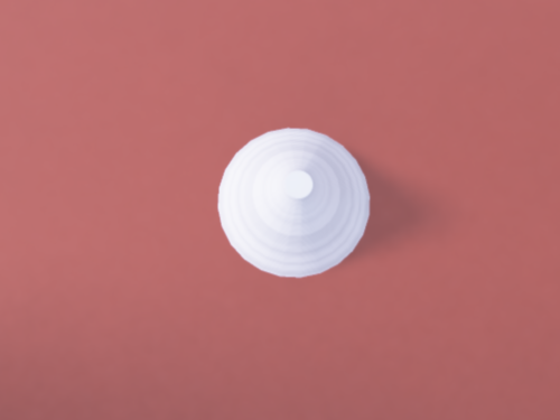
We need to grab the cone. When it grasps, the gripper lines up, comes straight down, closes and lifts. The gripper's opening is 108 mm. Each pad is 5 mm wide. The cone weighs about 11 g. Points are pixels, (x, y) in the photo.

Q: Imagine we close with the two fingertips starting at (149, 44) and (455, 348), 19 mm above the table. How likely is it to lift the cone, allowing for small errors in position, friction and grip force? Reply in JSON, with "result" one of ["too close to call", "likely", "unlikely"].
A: {"result": "too close to call"}
